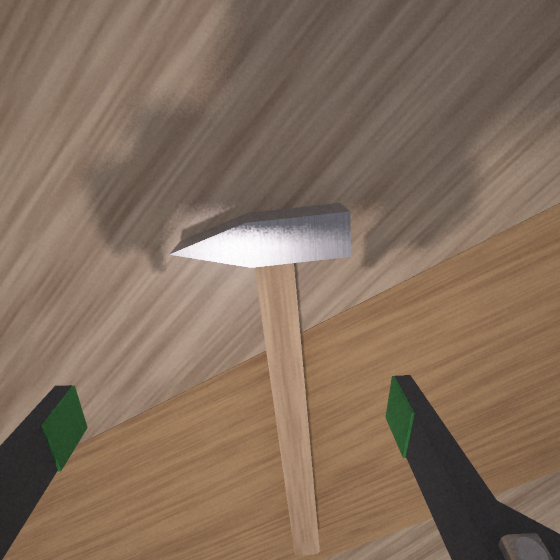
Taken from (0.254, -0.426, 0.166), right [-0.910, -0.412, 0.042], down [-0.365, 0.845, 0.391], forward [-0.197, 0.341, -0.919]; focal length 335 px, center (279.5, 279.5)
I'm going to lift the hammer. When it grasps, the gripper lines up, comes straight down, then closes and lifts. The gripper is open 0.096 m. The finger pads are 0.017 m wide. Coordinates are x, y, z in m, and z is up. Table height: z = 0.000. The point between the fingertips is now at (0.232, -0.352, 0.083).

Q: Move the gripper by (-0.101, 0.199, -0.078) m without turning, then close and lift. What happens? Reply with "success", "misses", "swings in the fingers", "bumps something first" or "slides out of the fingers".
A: misses
